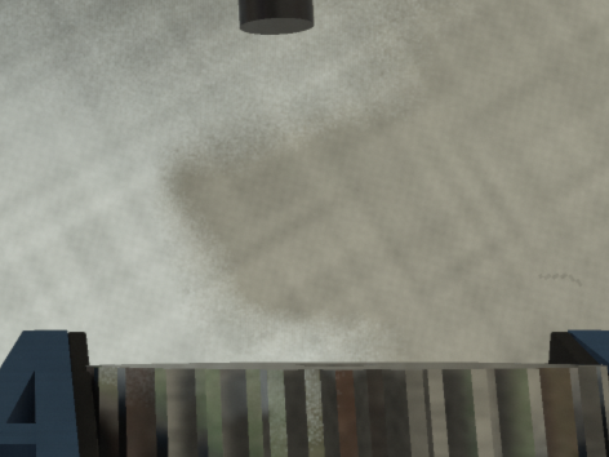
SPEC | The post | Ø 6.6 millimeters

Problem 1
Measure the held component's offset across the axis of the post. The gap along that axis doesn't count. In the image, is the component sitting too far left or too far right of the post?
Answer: Right
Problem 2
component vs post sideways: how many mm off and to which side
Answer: 3.5 mm, right
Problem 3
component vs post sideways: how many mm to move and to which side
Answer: 3.5 mm, left
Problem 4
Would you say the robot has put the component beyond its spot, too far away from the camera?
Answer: Yes
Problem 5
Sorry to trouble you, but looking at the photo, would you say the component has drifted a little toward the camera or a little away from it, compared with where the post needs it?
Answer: away
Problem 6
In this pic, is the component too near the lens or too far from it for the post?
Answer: Too far
